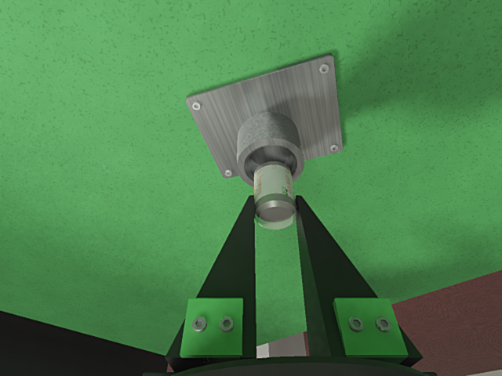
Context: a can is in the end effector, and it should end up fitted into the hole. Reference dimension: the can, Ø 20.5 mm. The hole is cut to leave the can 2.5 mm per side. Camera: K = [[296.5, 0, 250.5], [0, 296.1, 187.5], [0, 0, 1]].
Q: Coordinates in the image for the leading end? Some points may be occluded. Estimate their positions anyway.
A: (272, 173)
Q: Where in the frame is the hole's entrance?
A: (270, 166)
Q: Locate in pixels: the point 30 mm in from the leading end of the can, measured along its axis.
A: (275, 213)
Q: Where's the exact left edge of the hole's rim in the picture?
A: (247, 168)
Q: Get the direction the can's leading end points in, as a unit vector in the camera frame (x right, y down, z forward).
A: [0.00, -0.67, 0.74]
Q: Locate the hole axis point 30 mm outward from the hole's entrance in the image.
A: (274, 206)
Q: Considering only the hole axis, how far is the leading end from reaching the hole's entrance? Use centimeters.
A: 0.17 cm
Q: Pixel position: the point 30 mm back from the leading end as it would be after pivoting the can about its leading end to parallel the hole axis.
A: (276, 215)
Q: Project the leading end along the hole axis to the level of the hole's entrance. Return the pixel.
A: (272, 171)
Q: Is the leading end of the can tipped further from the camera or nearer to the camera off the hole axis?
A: further
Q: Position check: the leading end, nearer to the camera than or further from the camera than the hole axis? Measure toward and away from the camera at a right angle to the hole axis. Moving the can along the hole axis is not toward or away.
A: further
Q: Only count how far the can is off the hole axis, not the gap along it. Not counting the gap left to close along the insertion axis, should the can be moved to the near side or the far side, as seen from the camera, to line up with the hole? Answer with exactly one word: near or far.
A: near
